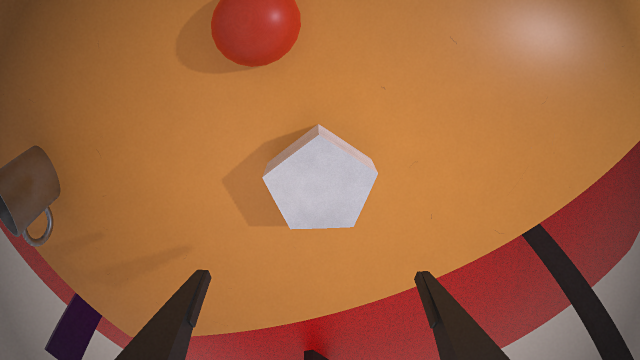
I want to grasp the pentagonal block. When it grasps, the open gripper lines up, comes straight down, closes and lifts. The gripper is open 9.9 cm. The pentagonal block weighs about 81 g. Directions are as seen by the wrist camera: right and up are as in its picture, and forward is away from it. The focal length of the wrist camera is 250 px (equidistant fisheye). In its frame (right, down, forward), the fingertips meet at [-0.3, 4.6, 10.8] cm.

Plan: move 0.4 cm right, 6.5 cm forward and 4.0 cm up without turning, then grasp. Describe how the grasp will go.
It's held firmly, and lifts cleanly.

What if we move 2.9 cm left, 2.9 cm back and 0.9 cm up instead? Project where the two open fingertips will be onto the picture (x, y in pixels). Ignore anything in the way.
[125, 265] and [369, 285]

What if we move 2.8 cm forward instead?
[229, 257] and [398, 258]

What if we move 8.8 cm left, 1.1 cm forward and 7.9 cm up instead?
[104, 128] and [238, 116]

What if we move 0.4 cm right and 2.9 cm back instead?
[189, 299] and [448, 298]

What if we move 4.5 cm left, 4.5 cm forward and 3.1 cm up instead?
[176, 200] and [321, 203]

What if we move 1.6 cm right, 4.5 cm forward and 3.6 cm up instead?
[261, 194] and [415, 194]
